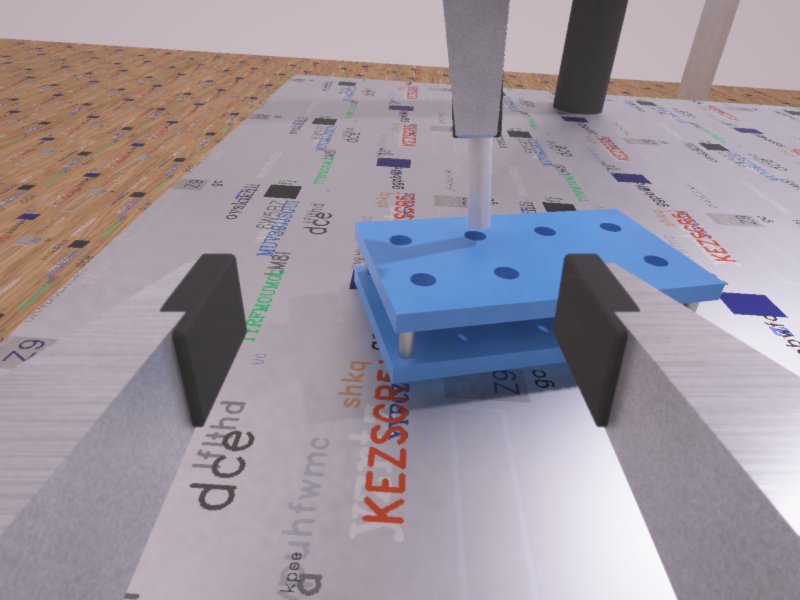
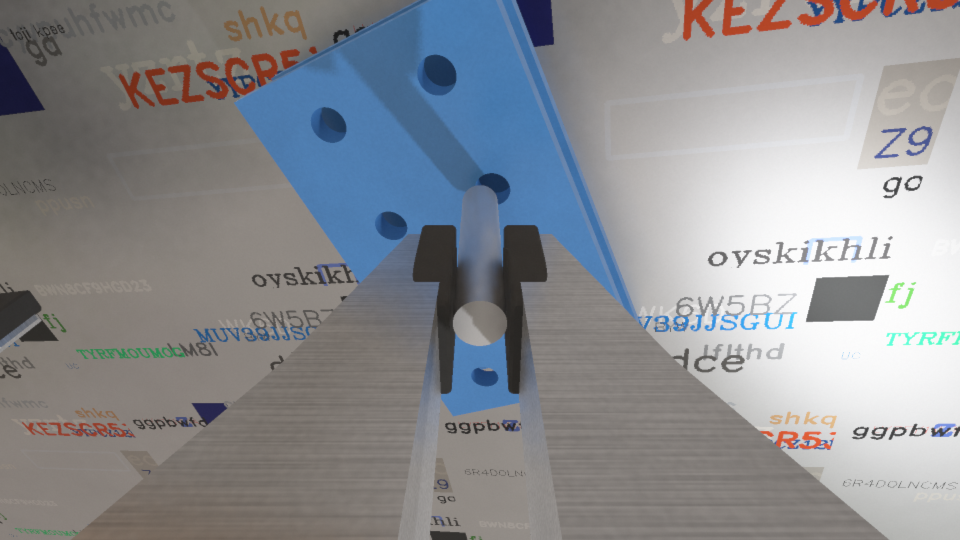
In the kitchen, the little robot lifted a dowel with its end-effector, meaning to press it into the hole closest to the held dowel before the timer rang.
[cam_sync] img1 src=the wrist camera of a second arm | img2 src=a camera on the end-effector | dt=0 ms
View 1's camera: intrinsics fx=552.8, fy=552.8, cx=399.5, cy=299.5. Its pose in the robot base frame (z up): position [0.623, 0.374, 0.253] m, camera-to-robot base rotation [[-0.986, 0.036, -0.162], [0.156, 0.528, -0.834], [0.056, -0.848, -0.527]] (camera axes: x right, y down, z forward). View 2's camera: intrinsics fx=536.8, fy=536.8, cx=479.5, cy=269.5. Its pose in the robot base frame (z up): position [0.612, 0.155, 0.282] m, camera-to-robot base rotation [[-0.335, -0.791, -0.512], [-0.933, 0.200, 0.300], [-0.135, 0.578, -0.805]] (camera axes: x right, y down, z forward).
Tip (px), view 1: (478, 226)
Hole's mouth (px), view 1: (475, 235)
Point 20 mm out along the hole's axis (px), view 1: (482, 185)
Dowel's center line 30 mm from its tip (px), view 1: (479, 144)
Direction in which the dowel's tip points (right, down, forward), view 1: [0.04, 0.92, 0.39]
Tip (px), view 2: (480, 201)
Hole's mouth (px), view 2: (492, 189)
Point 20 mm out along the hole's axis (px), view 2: (481, 231)
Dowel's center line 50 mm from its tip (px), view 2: (480, 317)
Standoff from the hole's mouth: 5.0 mm
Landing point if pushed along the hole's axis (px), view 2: (482, 192)
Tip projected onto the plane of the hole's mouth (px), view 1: (477, 238)

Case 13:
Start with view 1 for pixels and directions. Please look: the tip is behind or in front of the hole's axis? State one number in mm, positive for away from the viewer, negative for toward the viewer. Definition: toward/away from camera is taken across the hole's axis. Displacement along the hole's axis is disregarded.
-2.4

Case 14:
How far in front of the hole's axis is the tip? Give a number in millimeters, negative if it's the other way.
2.4

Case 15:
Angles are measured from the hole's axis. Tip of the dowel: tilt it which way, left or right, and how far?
7° to the left

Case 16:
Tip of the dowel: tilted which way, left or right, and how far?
7° to the right

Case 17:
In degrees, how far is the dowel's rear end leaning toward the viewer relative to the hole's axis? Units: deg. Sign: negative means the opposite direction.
-8

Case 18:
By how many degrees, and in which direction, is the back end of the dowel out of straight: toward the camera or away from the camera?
8°, away from the camera
